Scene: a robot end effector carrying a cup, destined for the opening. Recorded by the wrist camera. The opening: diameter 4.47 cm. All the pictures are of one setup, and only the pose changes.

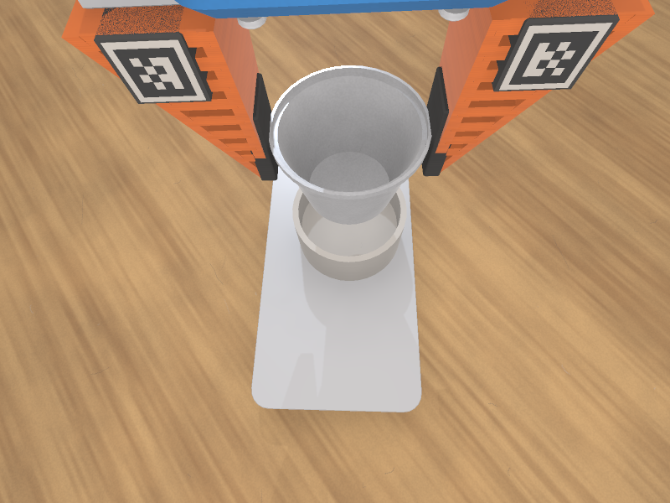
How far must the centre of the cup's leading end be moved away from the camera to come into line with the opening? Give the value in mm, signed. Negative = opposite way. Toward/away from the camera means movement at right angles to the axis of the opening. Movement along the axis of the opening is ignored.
0

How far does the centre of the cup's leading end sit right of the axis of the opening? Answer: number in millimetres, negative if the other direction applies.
0

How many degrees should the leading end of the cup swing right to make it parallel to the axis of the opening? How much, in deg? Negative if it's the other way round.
0

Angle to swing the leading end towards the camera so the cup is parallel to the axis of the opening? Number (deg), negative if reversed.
0

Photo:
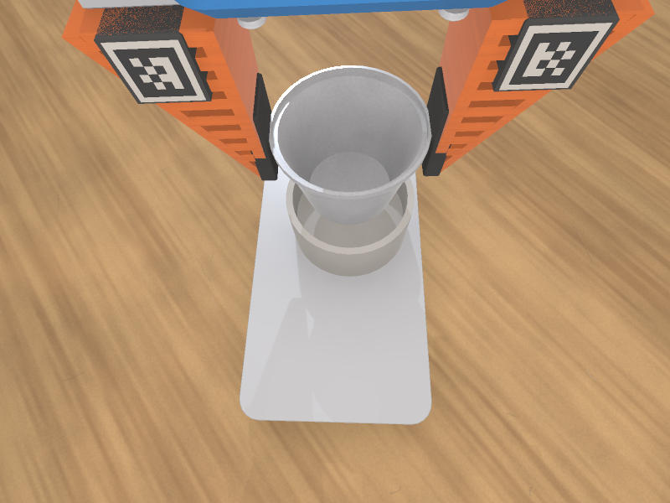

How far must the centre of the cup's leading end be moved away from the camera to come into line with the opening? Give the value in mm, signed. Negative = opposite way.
-4

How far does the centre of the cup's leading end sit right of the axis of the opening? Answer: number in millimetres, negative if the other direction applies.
0

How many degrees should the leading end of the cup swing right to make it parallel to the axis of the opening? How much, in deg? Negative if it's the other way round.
0

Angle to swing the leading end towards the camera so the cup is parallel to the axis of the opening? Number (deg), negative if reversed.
0

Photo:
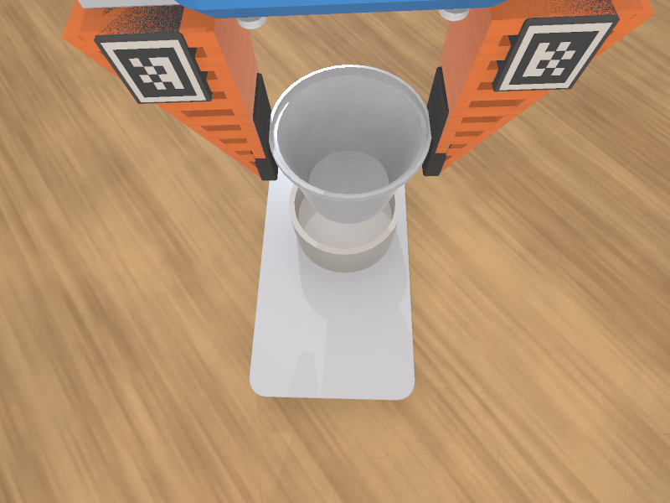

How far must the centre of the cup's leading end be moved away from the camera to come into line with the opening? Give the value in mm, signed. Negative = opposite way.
3

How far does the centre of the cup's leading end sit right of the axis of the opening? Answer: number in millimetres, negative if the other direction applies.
2

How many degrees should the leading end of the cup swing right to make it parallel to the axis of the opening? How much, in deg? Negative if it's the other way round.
0

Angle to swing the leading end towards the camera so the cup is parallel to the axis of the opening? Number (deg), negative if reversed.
0

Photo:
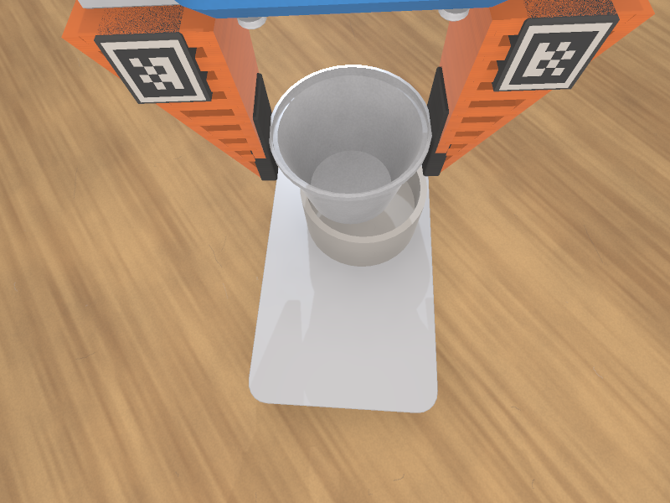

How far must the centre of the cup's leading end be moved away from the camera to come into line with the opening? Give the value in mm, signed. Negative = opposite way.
1

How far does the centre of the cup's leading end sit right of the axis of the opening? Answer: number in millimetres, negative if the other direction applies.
-5

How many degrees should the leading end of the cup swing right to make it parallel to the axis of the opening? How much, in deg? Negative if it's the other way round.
-1

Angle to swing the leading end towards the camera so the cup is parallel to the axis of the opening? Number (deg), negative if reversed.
1

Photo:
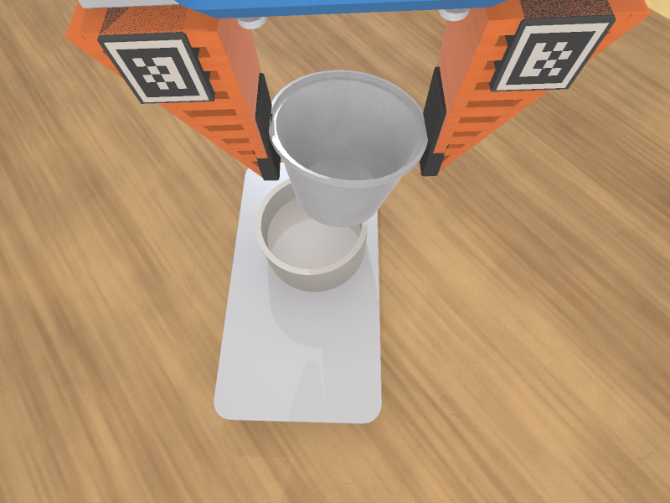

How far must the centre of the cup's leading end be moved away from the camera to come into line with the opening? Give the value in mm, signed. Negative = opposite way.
0

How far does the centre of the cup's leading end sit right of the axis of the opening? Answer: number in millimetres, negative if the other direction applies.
13

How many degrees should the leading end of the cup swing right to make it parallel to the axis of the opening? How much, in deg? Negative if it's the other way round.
8

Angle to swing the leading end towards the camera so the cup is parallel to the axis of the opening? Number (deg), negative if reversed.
-7

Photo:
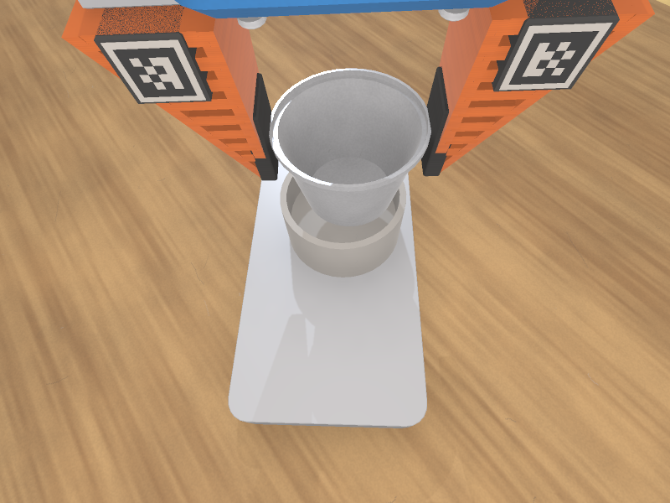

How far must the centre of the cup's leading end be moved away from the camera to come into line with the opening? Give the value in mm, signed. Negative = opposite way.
0

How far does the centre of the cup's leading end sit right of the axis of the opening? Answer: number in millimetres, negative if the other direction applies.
3

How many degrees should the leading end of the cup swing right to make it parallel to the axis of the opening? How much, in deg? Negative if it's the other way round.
0

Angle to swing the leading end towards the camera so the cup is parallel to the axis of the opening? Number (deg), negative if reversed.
0

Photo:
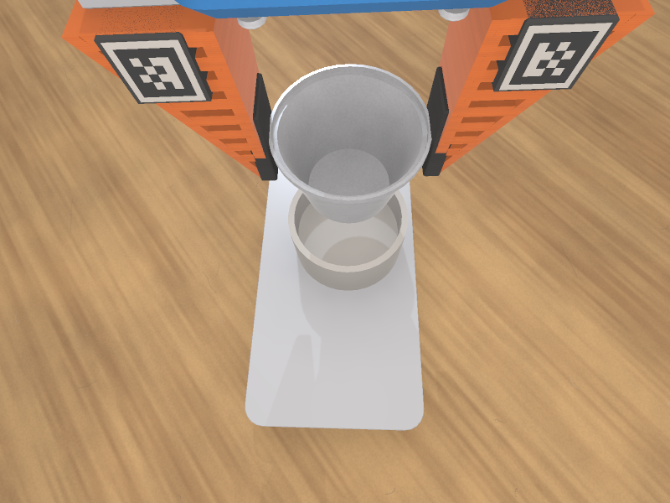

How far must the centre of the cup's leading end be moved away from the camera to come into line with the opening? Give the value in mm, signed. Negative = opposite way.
-7

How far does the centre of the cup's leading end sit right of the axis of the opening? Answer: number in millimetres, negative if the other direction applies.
0

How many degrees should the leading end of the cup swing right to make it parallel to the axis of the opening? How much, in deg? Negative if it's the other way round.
0

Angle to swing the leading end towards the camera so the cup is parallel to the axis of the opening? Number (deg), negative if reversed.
3

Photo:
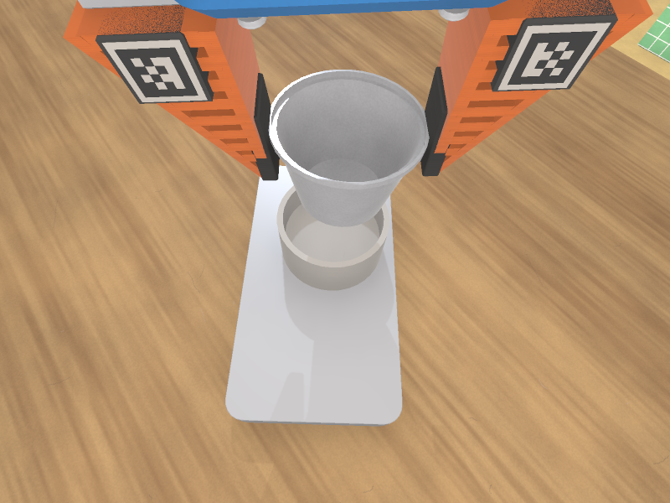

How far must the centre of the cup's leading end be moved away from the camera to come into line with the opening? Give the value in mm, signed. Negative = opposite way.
2

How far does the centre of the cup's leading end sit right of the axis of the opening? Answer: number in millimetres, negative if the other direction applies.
3

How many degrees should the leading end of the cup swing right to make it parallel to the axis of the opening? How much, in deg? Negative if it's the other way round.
1

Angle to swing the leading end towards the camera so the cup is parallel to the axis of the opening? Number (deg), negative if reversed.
-1
